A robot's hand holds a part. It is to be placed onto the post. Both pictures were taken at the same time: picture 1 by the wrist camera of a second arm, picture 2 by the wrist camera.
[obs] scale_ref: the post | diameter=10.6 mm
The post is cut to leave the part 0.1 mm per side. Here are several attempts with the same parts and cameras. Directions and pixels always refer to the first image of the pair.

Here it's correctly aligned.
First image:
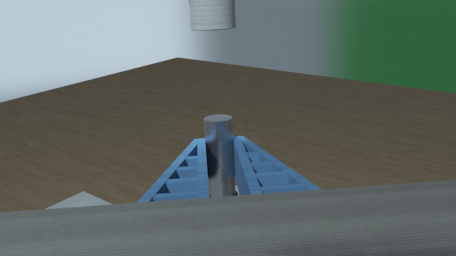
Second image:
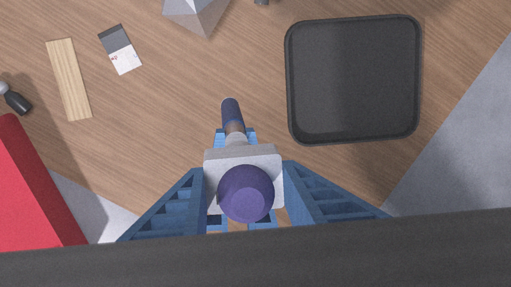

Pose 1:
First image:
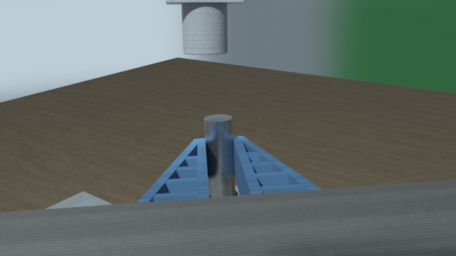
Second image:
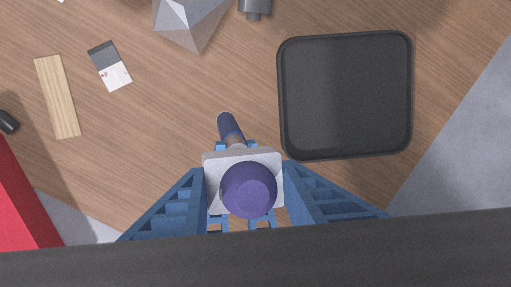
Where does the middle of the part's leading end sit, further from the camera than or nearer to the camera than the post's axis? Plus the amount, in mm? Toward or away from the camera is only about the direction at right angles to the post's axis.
Nearer, 0.3 mm
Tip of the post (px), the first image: [218, 117]
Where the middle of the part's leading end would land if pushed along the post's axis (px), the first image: [209, 118]

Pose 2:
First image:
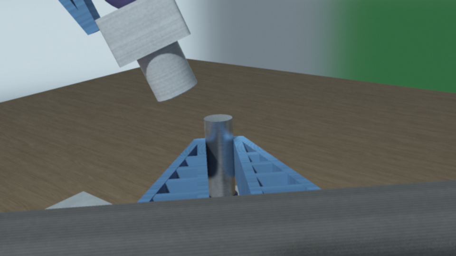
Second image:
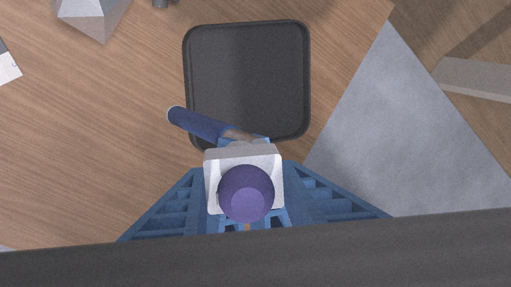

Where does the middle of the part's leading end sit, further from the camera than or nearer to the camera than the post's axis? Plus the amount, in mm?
Nearer, 0.1 mm
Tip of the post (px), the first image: [218, 117]
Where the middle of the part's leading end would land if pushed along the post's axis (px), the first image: [179, 120]

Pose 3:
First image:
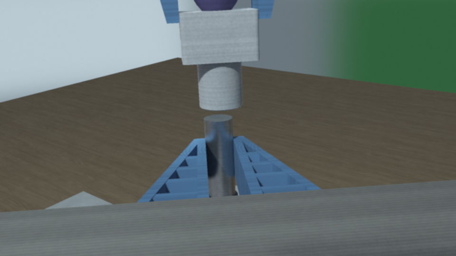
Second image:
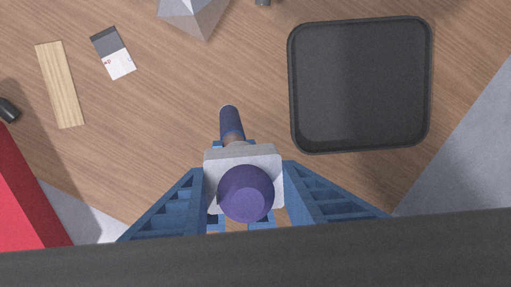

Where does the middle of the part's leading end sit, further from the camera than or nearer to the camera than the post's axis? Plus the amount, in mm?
Further, 0.1 mm
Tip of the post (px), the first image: [218, 117]
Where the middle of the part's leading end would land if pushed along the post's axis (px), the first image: [221, 117]

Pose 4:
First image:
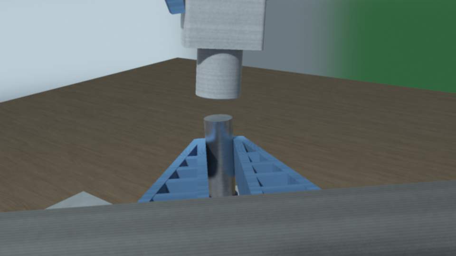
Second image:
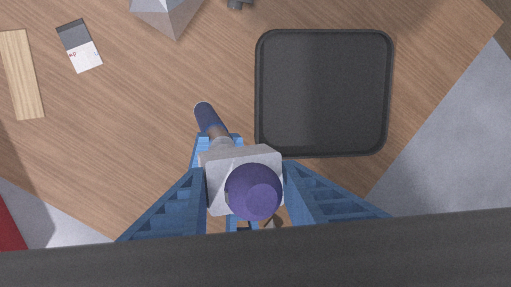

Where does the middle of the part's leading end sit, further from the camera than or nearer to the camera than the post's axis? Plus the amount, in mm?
Nearer, 4.2 mm
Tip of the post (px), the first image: [218, 117]
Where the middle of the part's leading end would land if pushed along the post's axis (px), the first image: [219, 120]
